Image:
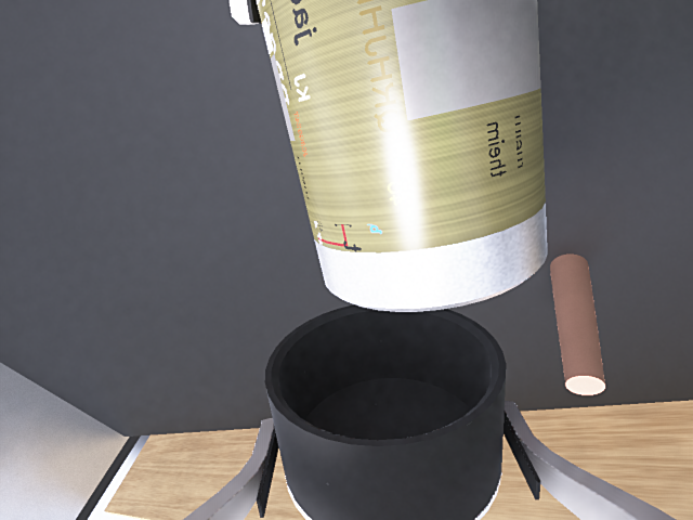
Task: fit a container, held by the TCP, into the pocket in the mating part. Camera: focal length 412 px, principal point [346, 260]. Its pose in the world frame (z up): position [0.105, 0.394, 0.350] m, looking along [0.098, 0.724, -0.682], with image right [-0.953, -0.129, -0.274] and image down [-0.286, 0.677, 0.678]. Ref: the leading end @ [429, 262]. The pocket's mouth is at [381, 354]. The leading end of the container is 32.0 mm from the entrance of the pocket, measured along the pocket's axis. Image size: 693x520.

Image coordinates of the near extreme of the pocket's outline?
[378, 433]
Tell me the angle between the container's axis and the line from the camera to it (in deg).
68°
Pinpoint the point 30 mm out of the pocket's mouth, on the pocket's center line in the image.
[374, 272]
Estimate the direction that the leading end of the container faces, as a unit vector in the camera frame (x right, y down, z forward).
[0.20, 0.92, 0.33]
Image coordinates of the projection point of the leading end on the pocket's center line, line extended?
[373, 266]
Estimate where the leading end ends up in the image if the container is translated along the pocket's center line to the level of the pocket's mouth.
[432, 352]
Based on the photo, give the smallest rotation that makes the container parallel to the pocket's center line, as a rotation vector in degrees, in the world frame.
[0, 2, -5]
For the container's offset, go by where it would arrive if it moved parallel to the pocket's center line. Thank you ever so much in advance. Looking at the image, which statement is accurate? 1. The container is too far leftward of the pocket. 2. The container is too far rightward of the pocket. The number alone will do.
2
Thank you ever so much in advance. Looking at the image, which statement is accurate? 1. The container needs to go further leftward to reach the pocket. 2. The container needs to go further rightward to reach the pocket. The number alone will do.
1
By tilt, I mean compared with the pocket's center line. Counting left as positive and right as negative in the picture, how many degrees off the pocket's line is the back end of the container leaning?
6°
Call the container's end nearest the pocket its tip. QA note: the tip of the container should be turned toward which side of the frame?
Left
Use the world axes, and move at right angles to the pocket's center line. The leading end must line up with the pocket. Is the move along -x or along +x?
+x
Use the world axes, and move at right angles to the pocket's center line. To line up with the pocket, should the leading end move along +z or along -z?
+z
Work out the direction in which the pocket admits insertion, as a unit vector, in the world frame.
[-0.33, 0.87, 0.35]
